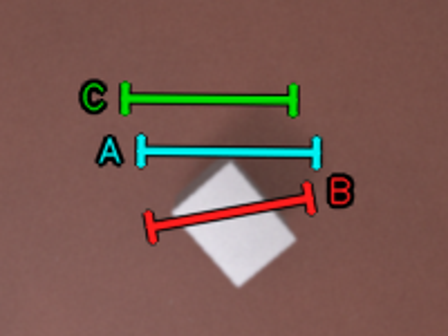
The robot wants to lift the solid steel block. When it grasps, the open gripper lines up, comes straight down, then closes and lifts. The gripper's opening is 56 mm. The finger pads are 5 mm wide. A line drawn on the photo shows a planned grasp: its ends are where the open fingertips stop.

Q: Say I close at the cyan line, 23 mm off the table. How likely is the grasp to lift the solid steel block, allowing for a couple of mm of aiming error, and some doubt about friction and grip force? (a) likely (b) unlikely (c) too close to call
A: b
